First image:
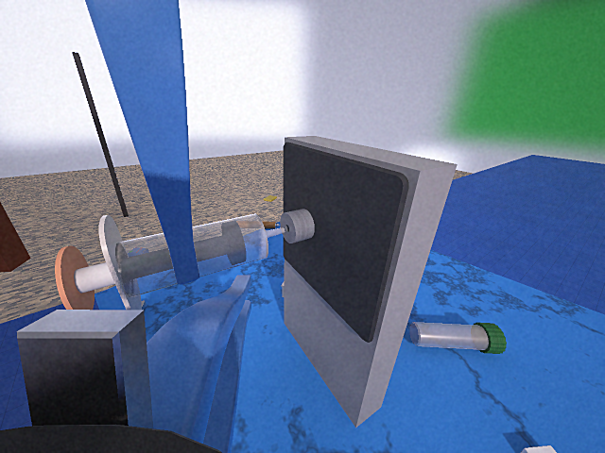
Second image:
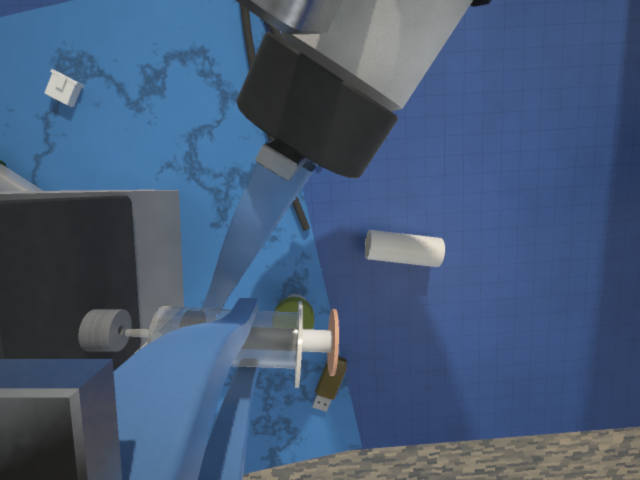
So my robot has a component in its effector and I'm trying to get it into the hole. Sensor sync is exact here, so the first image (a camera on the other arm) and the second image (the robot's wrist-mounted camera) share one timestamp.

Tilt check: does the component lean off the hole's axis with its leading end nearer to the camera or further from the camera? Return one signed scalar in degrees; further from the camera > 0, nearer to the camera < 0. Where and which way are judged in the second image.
-3

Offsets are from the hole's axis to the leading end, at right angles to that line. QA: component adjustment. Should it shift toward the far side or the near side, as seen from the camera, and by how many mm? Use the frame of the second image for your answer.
Near side, 2 mm

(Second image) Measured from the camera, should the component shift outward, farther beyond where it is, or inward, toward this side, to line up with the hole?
Inward

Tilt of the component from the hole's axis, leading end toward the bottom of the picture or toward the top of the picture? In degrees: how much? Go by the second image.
Up, 2 degrees

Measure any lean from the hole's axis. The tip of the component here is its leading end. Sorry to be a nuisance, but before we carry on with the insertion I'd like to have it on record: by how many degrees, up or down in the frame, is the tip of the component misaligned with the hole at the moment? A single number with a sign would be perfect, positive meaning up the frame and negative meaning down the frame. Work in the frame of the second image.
+2°

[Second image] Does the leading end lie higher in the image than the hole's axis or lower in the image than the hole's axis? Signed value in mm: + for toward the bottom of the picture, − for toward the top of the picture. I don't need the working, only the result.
1

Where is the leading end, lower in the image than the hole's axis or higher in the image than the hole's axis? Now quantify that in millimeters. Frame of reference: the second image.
Lower, 1 mm
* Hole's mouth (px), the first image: x=287, y=228
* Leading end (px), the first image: x=283, y=230
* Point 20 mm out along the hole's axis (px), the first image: x=252, y=237
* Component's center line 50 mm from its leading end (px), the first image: x=183, y=255
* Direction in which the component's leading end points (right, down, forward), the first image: [0.88, -0.21, 0.42]
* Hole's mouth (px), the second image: x=120, y=330
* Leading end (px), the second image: x=126, y=332
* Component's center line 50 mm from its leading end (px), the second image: x=245, y=337
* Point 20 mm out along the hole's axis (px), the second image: x=169, y=330
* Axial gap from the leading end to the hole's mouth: 1 mm
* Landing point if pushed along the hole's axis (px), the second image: x=123, y=332
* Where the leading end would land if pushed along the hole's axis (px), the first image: x=285, y=229

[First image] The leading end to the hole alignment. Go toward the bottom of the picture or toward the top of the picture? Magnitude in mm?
0 mm
